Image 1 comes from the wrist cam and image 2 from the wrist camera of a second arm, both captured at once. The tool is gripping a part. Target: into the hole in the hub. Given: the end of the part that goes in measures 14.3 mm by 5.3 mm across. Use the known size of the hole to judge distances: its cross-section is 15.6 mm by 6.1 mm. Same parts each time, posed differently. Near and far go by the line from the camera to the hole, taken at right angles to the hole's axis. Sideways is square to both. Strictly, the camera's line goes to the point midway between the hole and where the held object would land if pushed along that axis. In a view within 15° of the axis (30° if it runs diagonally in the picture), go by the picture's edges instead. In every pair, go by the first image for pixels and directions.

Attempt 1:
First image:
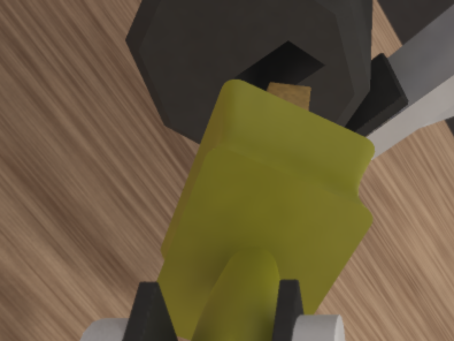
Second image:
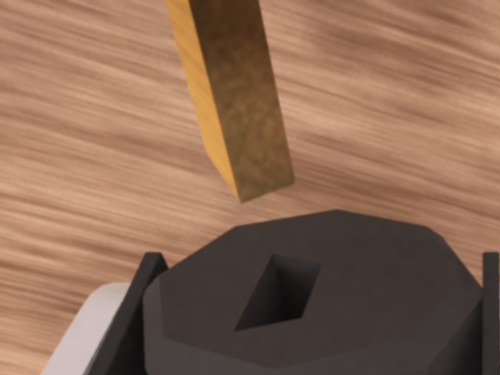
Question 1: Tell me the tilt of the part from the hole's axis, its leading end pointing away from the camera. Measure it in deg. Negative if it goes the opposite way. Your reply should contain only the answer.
-2
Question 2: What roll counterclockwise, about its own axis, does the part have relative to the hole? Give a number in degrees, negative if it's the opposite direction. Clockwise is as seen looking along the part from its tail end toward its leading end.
29

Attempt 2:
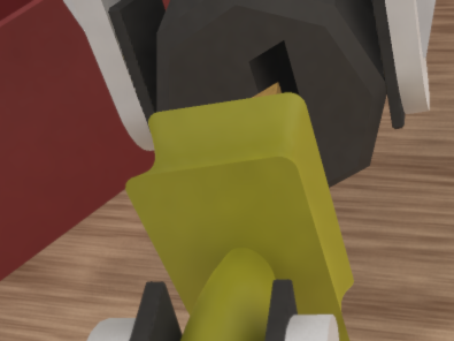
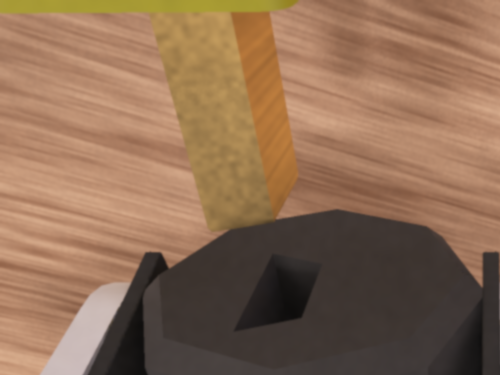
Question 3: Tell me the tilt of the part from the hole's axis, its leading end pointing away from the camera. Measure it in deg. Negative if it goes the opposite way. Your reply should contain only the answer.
0
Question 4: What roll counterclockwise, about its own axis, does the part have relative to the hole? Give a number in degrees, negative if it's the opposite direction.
0

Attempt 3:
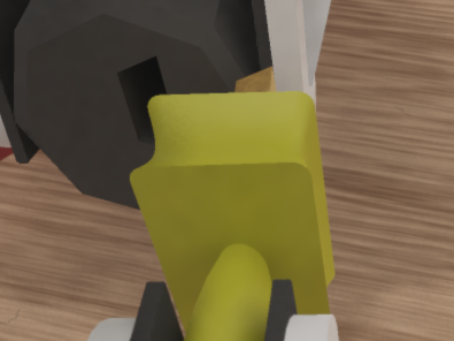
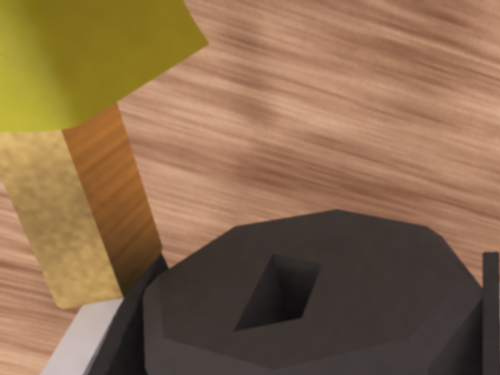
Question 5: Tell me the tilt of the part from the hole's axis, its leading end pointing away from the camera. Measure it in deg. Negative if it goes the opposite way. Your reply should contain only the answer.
-1
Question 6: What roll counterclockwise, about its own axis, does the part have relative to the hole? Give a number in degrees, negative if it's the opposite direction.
0

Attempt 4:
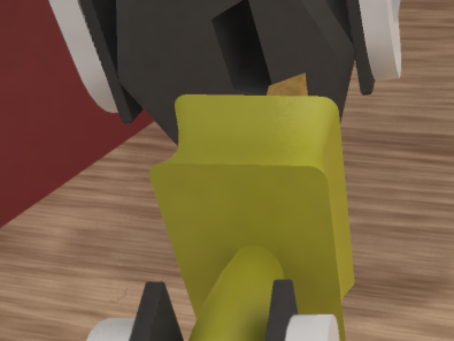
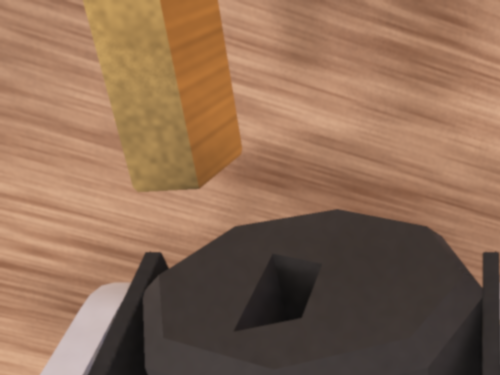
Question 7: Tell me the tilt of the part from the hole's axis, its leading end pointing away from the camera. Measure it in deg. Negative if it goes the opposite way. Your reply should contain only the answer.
-2
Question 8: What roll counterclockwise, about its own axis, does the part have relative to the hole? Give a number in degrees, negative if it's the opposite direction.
-7

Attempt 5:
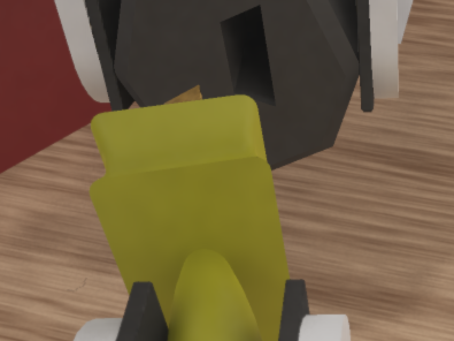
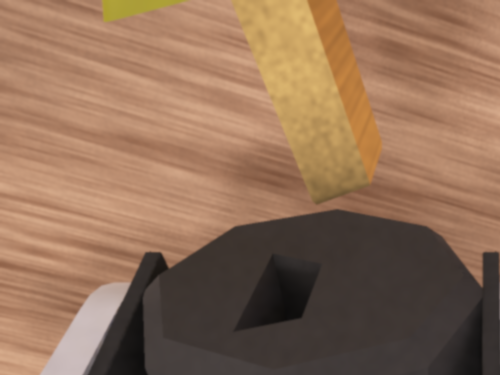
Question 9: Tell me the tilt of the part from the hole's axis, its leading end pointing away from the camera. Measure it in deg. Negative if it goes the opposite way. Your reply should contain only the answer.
5
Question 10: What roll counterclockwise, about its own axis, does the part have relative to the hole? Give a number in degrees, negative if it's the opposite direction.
0

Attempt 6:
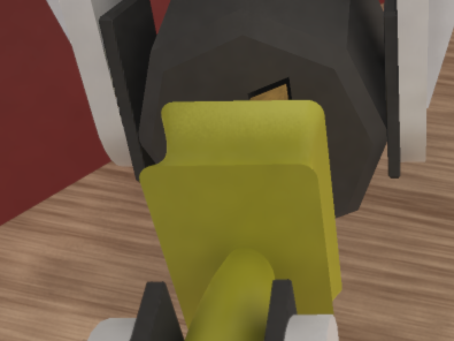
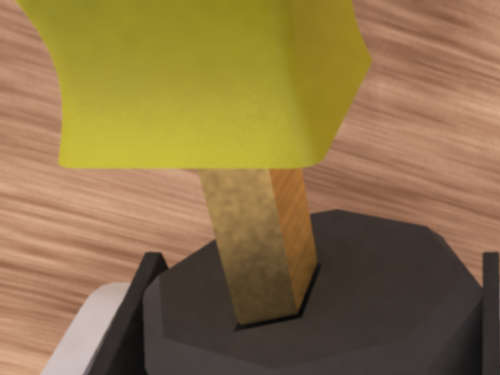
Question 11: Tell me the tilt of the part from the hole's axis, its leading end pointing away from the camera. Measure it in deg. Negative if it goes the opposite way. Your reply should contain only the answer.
0
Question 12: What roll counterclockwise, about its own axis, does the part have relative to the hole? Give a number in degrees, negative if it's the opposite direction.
0
